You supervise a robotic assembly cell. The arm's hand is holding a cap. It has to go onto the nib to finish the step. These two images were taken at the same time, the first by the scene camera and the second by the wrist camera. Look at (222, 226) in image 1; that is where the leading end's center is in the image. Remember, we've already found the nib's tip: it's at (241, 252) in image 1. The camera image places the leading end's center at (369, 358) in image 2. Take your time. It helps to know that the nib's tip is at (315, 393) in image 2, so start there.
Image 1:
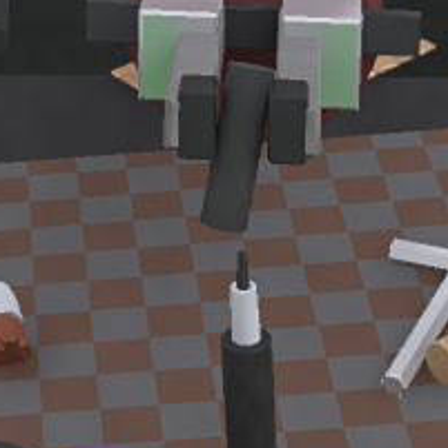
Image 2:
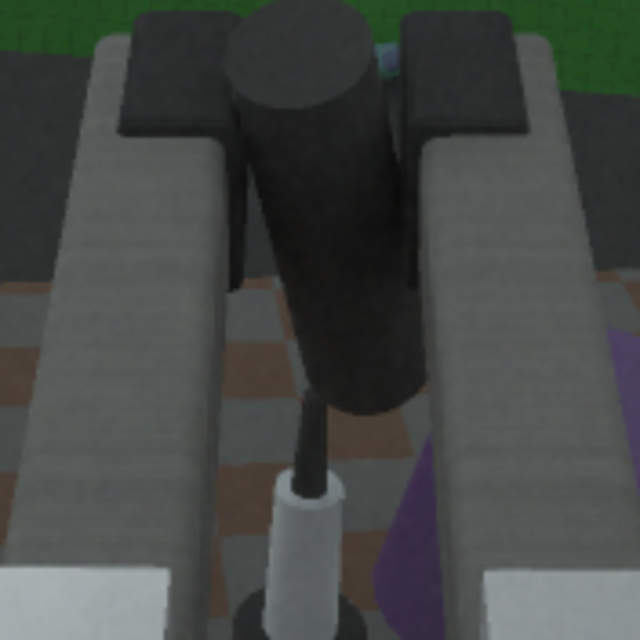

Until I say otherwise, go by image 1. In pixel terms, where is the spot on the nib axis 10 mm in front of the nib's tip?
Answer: (240, 219)
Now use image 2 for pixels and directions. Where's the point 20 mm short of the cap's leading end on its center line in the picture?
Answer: (338, 224)
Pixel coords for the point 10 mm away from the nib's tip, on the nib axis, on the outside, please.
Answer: (321, 301)
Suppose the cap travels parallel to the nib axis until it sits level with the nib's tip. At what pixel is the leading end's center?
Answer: (364, 415)
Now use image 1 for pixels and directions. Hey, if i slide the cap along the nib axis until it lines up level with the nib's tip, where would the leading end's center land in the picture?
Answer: (224, 246)
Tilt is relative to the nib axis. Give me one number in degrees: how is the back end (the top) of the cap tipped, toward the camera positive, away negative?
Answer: -22°
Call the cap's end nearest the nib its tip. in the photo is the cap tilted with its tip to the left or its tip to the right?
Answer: left
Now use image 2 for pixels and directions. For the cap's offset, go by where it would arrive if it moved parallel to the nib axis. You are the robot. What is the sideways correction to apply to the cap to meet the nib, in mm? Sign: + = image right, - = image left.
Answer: -4.8 mm
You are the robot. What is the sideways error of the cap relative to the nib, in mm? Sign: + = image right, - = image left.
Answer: +4.8 mm
